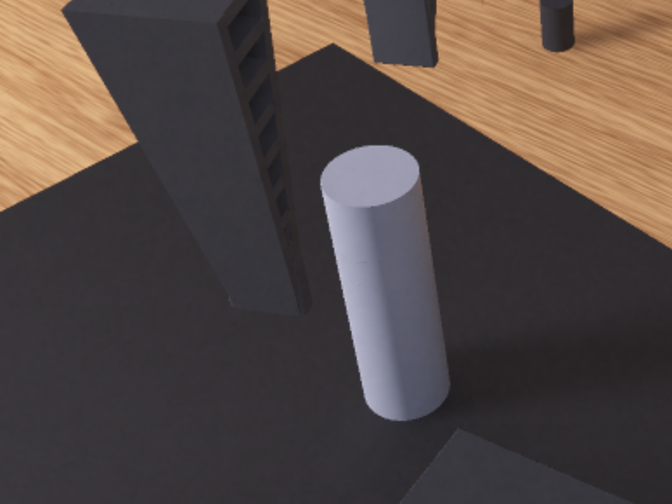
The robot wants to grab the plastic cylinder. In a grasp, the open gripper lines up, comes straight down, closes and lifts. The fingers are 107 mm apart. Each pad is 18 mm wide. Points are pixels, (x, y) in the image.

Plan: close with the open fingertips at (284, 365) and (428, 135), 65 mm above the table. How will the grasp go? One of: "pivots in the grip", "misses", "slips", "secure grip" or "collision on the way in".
secure grip
